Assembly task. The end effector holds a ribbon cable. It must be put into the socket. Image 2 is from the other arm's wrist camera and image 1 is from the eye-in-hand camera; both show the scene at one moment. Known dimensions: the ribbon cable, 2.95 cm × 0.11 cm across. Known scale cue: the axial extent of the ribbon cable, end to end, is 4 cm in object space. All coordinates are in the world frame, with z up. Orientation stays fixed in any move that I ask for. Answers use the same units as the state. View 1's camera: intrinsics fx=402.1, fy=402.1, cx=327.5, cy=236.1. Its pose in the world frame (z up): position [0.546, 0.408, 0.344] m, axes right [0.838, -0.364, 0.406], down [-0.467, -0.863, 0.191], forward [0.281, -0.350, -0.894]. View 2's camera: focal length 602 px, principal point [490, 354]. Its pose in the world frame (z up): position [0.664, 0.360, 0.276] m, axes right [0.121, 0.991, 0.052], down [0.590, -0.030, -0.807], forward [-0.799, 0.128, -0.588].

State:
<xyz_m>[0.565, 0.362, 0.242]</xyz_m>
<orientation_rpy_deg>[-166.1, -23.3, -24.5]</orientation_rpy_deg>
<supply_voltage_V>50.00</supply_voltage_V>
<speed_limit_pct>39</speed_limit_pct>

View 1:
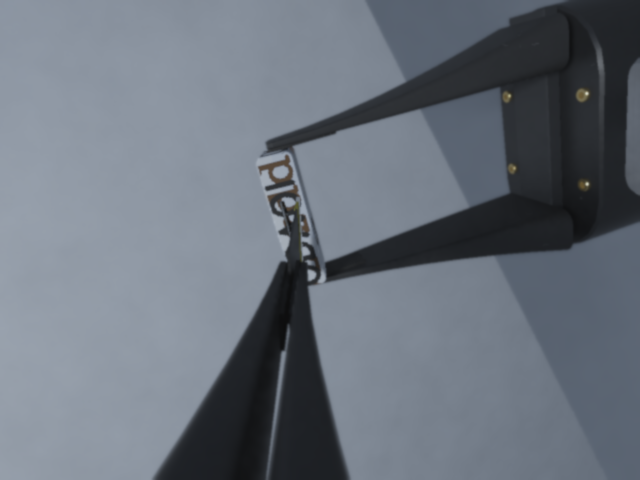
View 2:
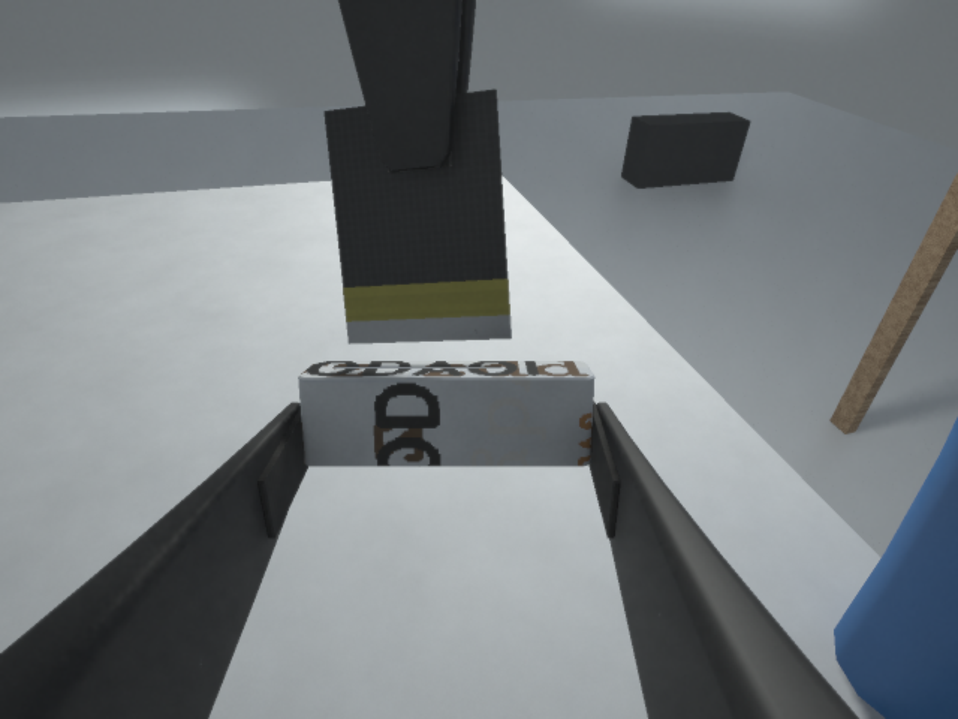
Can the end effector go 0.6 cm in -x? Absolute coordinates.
[0.559, 0.362, 0.242]
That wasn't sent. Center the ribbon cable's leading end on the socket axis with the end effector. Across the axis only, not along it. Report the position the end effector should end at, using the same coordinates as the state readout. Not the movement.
[0.562, 0.360, 0.241]
